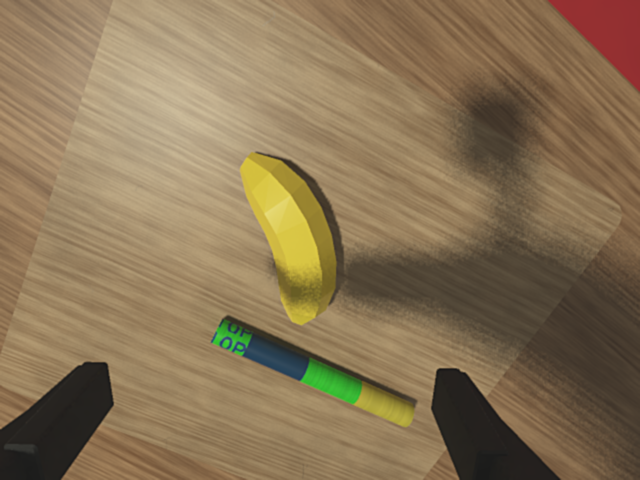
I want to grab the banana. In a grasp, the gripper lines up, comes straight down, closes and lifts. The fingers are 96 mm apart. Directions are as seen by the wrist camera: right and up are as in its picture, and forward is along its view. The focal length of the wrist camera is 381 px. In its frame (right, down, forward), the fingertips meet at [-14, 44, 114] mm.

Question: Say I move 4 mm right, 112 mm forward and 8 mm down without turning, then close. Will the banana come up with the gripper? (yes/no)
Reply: no

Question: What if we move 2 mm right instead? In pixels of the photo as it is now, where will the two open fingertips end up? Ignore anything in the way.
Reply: [120, 383] and [441, 389]

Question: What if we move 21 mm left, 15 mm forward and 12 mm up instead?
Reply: [74, 332] and [358, 338]

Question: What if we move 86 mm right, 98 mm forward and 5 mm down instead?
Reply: [363, 326] and [534, 330]
